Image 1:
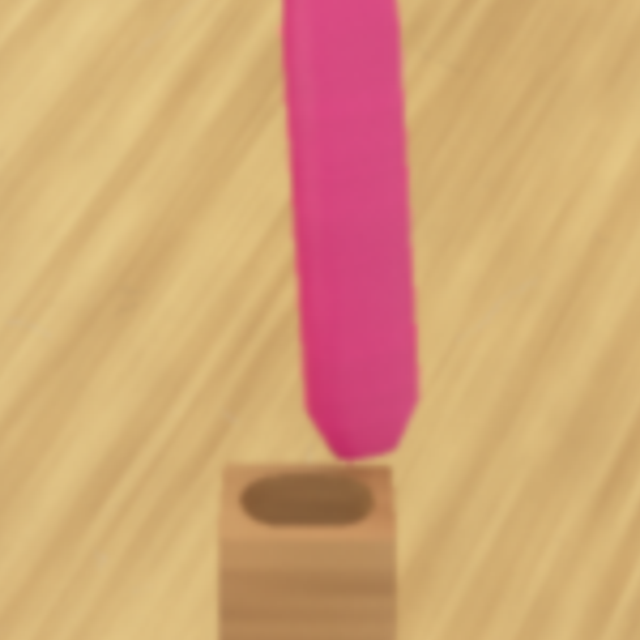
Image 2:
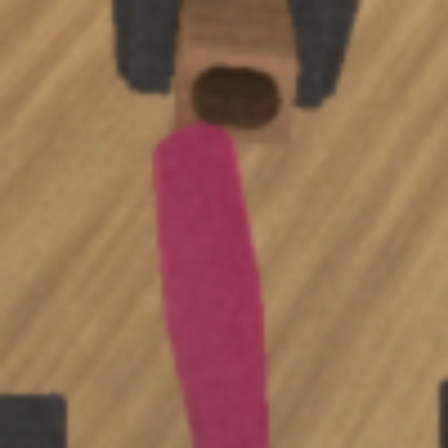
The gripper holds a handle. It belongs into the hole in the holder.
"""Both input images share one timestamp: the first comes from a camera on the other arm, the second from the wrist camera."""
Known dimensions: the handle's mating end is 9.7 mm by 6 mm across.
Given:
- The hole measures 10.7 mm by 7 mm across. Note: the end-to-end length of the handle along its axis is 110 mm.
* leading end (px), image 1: (365, 446)
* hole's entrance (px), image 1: (307, 500)
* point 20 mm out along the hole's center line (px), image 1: (309, 259)
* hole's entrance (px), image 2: (235, 97)
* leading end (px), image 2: (191, 141)
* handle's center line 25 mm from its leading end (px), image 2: (206, 250)
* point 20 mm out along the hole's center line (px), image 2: (239, 171)
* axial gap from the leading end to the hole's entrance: 2 mm
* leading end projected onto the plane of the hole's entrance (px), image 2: (191, 135)
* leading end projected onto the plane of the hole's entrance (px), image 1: (364, 466)
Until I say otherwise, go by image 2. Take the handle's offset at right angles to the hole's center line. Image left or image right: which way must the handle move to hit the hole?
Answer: Image right
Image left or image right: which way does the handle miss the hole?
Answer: Image left
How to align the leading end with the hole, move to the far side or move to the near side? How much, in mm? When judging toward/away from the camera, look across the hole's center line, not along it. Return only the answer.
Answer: 4 mm to the near side
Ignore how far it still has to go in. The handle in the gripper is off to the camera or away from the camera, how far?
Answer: Away from the camera, 4 mm.
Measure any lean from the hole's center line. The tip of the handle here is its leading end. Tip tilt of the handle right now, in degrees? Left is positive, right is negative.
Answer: +4°
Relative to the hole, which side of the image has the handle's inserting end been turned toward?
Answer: Left
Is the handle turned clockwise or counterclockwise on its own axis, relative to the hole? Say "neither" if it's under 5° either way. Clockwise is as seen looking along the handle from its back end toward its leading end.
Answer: counterclockwise
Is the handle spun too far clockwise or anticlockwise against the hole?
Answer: anticlockwise
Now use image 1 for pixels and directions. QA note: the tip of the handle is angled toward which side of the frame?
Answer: Right
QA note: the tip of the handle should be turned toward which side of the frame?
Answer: Left
